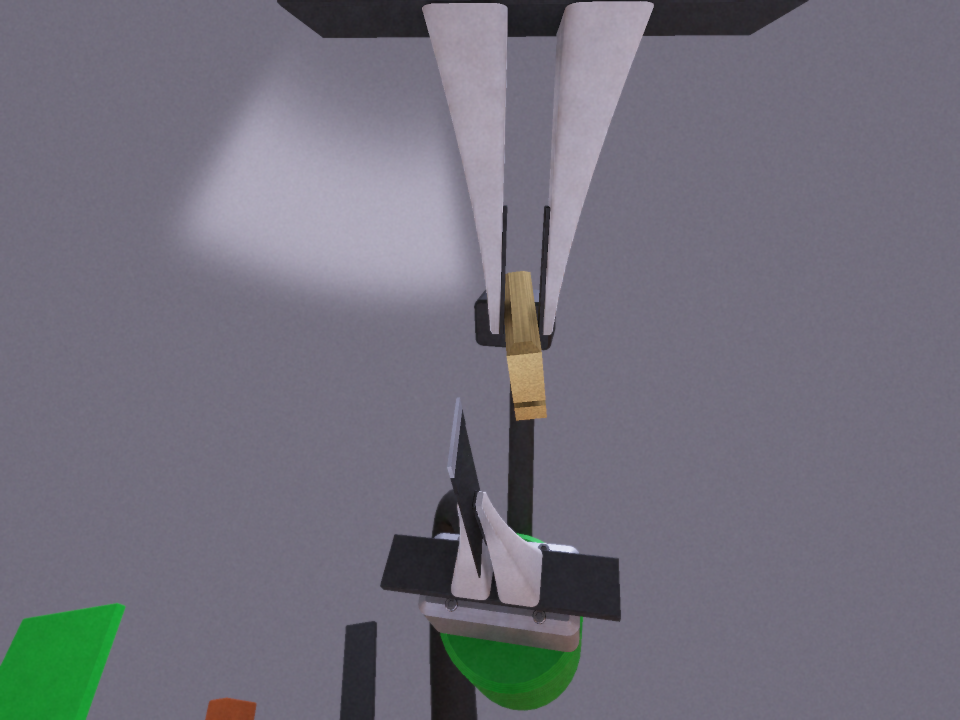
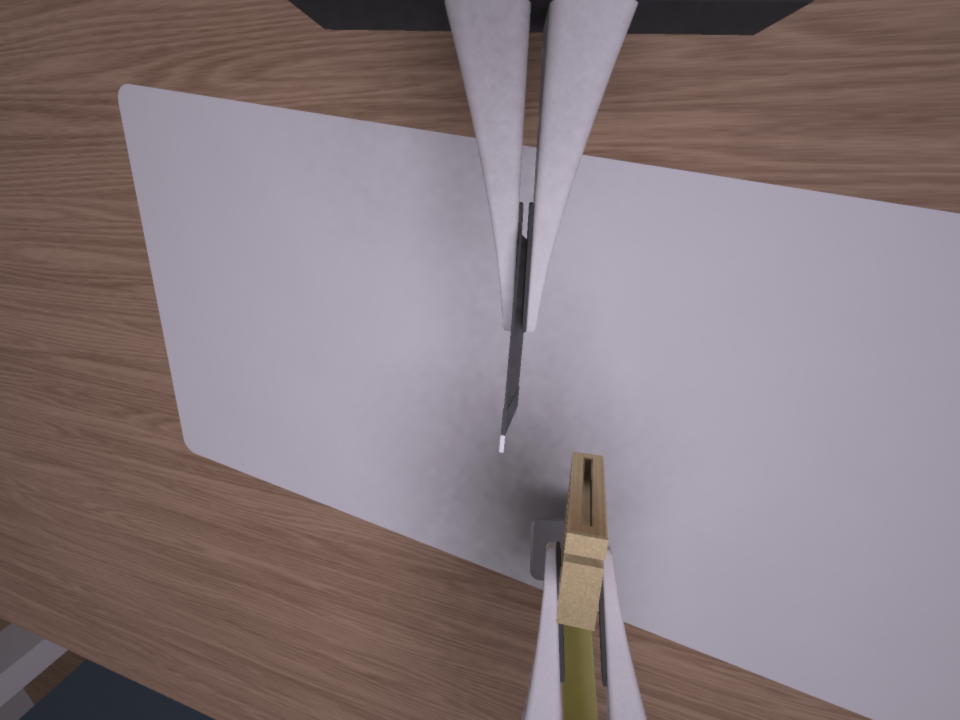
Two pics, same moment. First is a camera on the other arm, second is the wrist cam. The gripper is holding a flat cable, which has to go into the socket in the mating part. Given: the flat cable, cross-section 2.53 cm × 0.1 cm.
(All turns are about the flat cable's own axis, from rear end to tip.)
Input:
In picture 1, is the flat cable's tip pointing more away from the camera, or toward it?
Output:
toward

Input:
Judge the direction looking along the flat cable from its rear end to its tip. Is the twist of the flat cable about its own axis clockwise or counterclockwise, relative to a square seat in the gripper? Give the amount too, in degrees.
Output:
8° clockwise
